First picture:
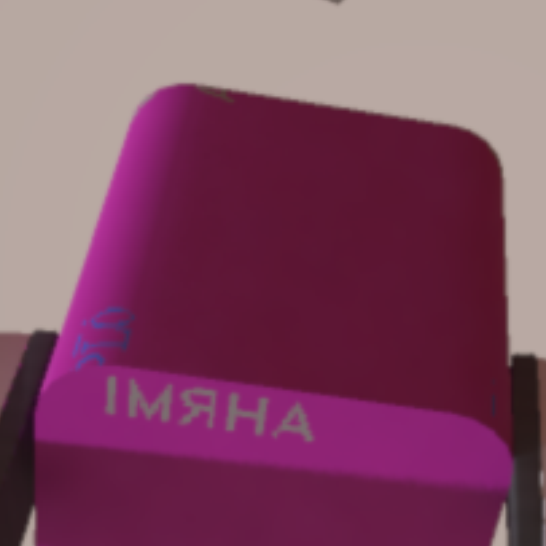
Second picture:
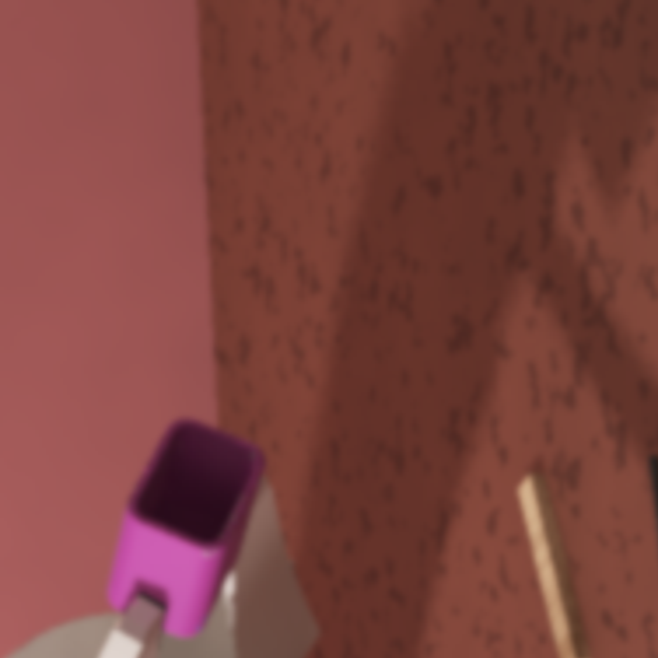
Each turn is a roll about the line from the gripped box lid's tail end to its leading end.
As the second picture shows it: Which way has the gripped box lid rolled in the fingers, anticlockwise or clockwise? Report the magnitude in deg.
Anticlockwise, 8°

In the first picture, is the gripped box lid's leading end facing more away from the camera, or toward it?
Away
